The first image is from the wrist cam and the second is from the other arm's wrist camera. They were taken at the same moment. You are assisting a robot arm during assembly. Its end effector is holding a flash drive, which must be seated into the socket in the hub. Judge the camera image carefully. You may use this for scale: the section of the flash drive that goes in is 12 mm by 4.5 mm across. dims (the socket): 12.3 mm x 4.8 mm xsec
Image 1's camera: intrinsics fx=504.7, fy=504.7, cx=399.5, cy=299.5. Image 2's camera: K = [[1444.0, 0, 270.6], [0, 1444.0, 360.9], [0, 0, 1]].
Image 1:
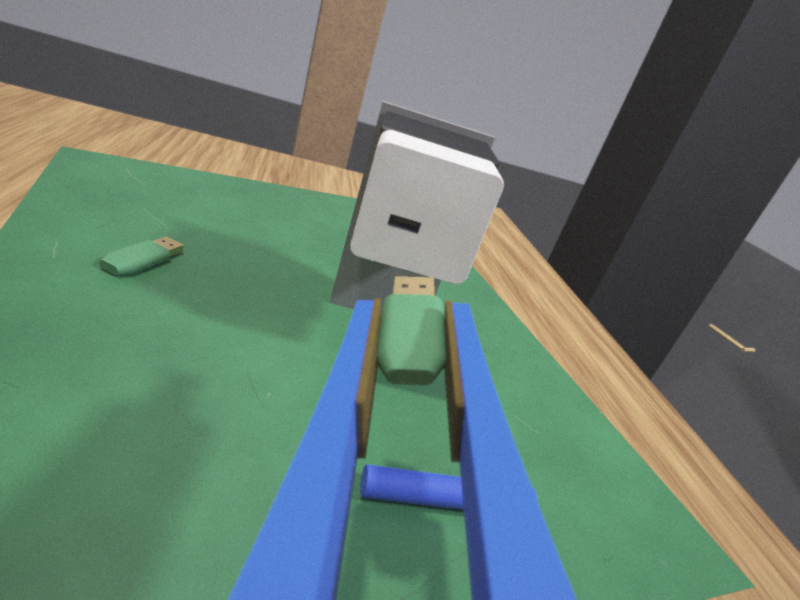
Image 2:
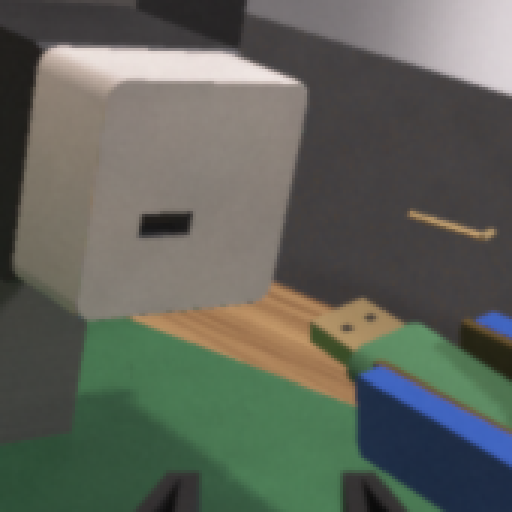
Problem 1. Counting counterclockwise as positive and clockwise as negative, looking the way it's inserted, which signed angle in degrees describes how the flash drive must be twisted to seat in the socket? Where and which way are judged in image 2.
-16°
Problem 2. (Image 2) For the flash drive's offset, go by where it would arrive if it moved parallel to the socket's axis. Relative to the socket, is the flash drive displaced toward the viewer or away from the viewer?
Away from the viewer
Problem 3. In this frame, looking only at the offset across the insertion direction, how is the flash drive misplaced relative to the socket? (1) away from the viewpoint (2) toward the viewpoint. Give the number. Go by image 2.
1
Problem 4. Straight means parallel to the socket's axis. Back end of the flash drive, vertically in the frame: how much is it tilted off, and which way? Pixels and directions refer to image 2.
4°, down
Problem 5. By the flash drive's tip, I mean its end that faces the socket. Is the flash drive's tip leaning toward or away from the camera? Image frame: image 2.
It's leaning toward the camera.
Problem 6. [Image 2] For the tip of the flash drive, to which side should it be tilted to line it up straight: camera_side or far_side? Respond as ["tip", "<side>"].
["tip", "far_side"]
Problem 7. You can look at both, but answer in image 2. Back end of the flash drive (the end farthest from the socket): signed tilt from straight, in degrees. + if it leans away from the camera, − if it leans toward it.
2°
